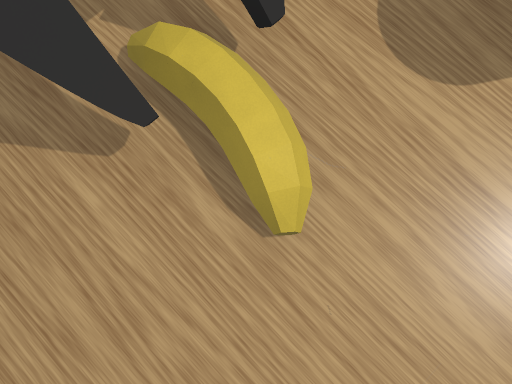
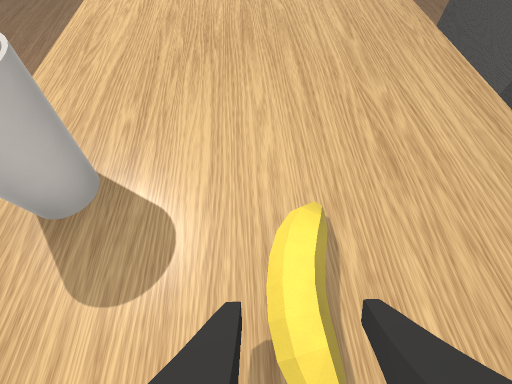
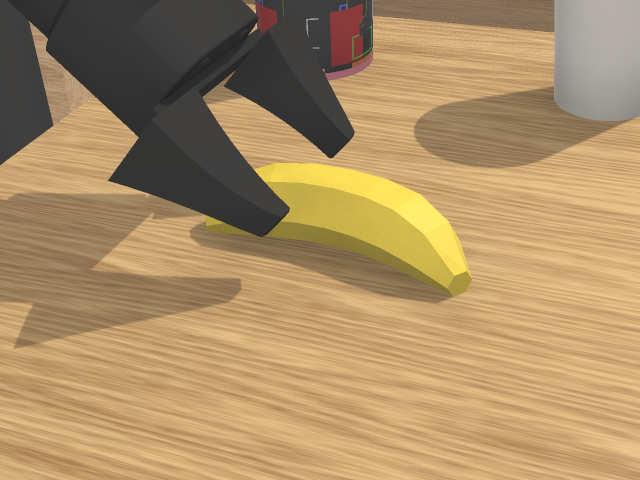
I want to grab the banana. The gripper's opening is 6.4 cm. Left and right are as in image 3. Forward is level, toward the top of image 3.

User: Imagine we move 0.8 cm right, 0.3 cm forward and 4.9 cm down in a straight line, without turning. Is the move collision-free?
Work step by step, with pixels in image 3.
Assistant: Path of the gripper's tip: (312, 182) to (333, 266)
Height above the table: 2.6 cm to -2.3 cm
After 2.2 cm, a finger hits the table at (273, 275).
Answer: No.
